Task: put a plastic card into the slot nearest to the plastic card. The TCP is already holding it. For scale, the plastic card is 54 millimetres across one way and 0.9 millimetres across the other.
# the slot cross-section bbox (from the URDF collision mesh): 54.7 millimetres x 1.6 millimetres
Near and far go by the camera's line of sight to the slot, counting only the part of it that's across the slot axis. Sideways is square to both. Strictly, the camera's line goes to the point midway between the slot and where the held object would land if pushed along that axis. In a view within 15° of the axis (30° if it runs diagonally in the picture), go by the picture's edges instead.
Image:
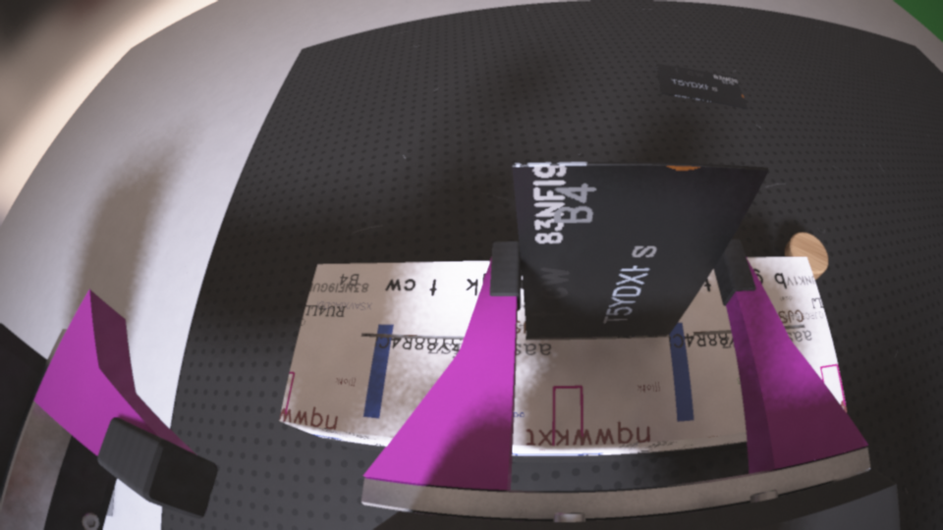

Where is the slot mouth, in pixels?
[599, 337]
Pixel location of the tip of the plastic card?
[599, 336]
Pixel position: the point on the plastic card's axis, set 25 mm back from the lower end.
[609, 306]
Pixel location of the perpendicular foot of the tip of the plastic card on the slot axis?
[599, 336]
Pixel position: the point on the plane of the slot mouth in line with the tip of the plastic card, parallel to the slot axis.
[599, 337]
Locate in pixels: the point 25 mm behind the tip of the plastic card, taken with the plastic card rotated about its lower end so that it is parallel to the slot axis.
[609, 306]
